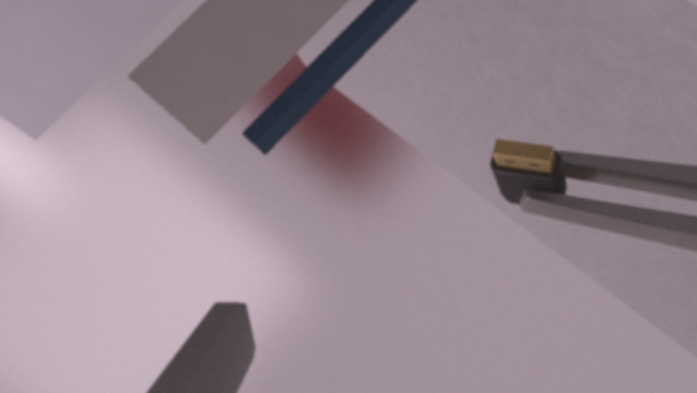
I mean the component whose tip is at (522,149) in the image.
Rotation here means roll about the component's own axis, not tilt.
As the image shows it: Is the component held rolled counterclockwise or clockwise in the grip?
Clockwise

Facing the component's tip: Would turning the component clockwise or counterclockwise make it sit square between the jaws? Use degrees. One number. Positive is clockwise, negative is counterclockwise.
-11

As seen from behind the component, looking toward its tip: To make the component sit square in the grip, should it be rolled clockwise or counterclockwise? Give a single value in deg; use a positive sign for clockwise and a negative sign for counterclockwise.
11
